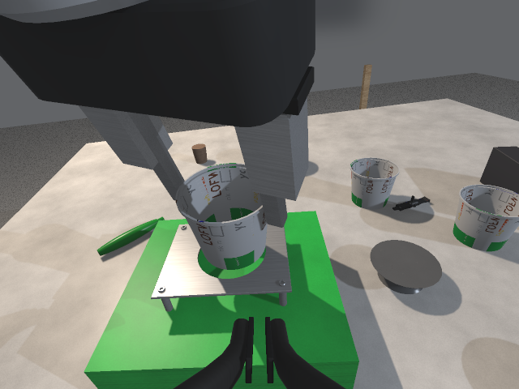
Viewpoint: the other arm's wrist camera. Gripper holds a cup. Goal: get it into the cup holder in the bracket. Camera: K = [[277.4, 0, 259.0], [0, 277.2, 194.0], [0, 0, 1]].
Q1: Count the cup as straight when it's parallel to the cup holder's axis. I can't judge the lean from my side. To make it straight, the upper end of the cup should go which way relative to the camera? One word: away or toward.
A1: away
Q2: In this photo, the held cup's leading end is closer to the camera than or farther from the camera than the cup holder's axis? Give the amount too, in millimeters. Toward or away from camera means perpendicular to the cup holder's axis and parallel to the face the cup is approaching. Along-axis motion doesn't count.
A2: closer, 5 mm
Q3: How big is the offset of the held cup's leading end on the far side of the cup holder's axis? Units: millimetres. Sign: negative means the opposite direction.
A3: -5
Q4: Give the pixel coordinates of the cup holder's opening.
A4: (231, 251)
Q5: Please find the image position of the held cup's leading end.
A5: (234, 243)
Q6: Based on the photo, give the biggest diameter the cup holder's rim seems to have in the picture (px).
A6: 69 px
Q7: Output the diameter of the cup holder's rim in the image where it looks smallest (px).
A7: 48 px
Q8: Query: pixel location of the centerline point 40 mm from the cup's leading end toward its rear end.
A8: (226, 199)
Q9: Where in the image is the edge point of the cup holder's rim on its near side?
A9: (236, 277)
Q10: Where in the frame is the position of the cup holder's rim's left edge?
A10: (197, 258)
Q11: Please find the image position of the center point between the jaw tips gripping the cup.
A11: (227, 208)
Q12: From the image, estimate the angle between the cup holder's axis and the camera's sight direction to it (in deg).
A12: 46.7 deg
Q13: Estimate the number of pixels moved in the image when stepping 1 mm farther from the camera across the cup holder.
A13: 1.0
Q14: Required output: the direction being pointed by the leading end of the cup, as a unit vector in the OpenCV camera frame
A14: [0.07, 0.78, 0.63]
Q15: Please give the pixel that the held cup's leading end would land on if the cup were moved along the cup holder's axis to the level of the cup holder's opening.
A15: (236, 255)
